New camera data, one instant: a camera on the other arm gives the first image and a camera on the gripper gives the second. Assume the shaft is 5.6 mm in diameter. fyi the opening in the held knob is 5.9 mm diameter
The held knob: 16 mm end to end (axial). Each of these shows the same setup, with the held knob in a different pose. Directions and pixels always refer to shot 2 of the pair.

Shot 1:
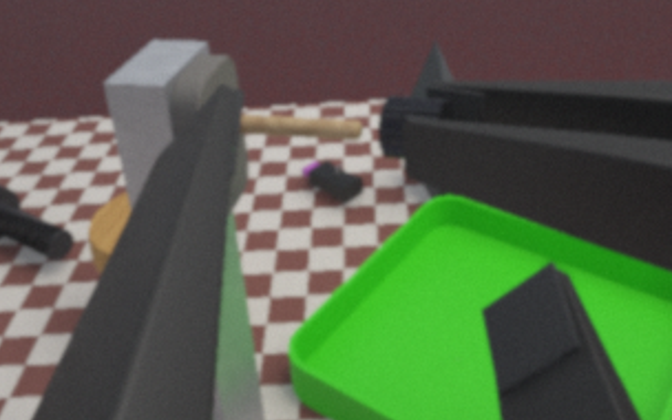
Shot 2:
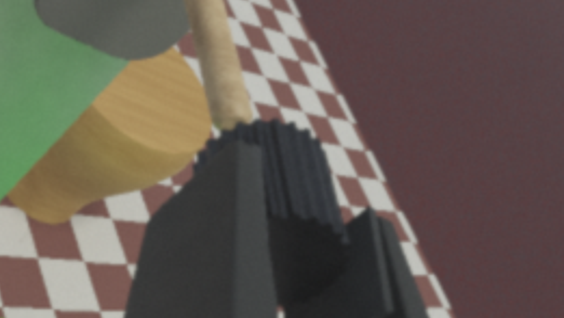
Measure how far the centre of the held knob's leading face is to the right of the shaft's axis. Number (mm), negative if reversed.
2

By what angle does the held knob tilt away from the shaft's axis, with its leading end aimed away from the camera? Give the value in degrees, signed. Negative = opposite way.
9

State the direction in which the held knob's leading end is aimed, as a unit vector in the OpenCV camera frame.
[-0.09, -0.55, 0.83]

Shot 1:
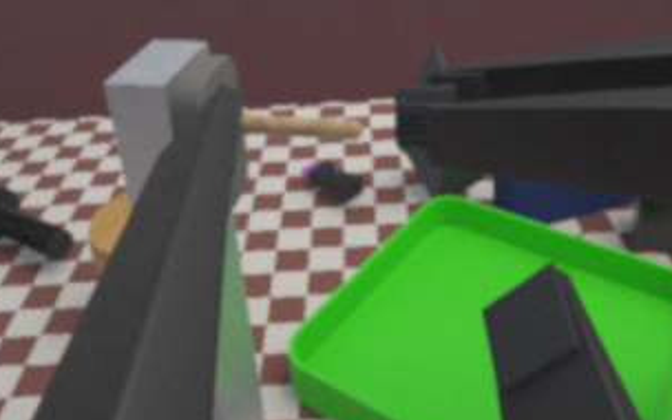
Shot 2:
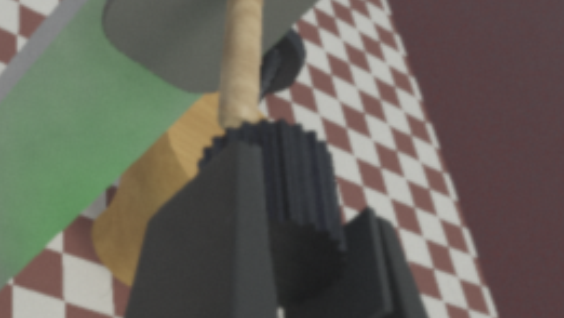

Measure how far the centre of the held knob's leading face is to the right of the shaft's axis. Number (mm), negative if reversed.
4

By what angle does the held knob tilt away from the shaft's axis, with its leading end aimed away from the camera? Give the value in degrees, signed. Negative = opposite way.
-3

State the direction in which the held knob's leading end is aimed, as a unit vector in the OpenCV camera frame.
[-0.02, -0.59, 0.81]

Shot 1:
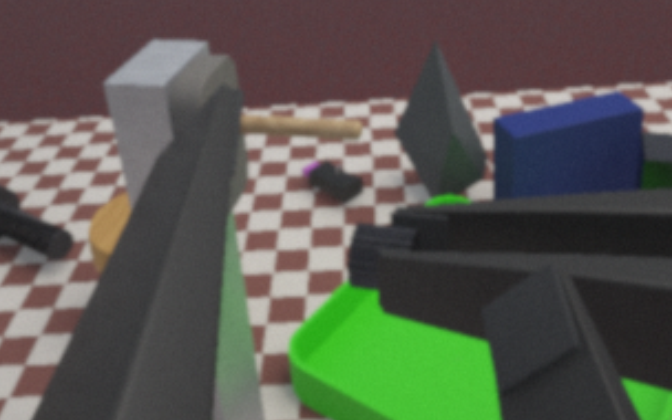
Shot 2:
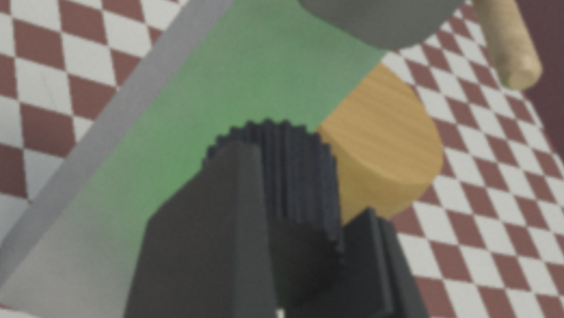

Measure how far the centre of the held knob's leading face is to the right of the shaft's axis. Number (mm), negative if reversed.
-33

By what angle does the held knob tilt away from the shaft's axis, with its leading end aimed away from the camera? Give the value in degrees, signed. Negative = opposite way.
2

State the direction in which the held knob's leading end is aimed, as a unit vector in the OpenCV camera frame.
[0.03, -0.56, 0.83]

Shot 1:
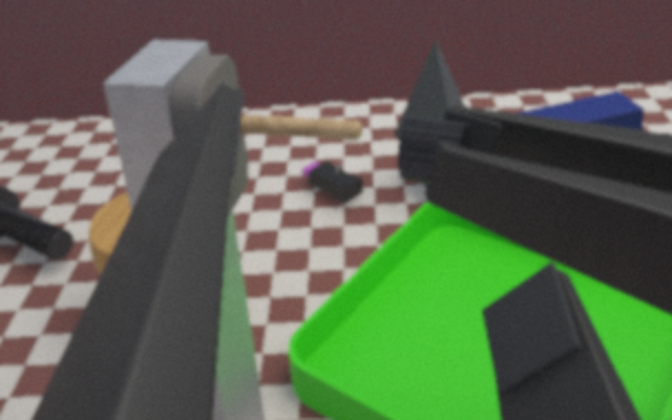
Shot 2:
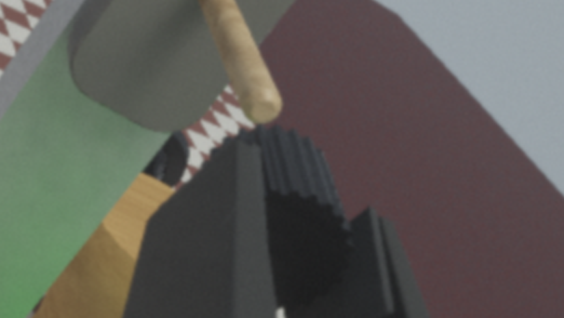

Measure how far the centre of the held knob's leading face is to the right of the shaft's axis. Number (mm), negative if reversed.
-4

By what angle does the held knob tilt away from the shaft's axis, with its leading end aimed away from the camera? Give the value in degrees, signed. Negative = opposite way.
7

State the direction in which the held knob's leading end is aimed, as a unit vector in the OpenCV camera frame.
[-0.07, -0.33, 0.94]
